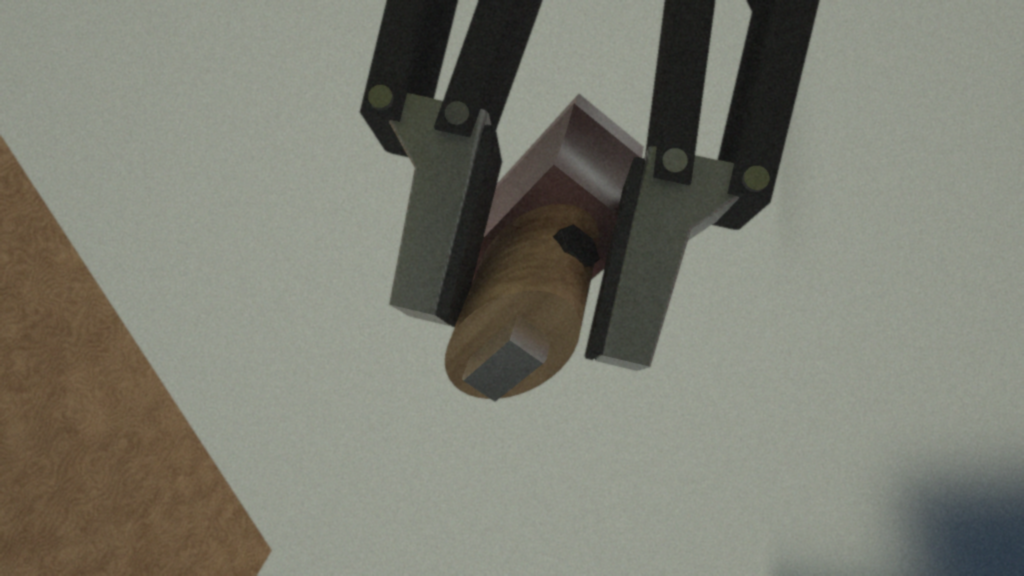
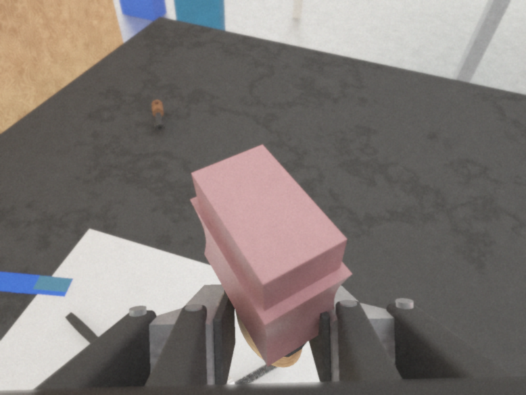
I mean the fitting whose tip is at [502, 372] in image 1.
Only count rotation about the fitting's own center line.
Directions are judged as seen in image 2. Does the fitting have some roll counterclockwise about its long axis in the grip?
Yes
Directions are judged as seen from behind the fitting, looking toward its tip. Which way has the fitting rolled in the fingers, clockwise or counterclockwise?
Counterclockwise
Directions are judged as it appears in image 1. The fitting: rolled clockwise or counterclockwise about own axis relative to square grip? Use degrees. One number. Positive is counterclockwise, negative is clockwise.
-29
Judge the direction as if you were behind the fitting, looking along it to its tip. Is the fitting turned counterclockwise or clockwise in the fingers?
Counterclockwise
